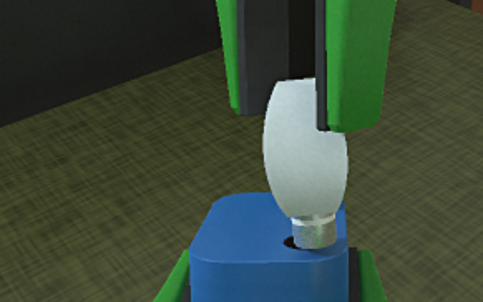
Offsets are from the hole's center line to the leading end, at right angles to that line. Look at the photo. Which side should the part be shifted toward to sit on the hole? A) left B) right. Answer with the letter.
A

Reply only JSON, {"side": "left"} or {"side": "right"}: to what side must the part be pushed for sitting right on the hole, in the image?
{"side": "left"}

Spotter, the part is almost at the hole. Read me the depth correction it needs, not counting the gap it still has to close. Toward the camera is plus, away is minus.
-4.9 mm

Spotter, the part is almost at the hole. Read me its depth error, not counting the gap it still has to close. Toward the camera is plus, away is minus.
+4.9 mm

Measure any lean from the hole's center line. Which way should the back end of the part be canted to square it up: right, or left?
It should be canted right.

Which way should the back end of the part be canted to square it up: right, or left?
It should be canted right.

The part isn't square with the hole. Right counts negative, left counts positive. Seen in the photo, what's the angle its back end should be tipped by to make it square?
-5°
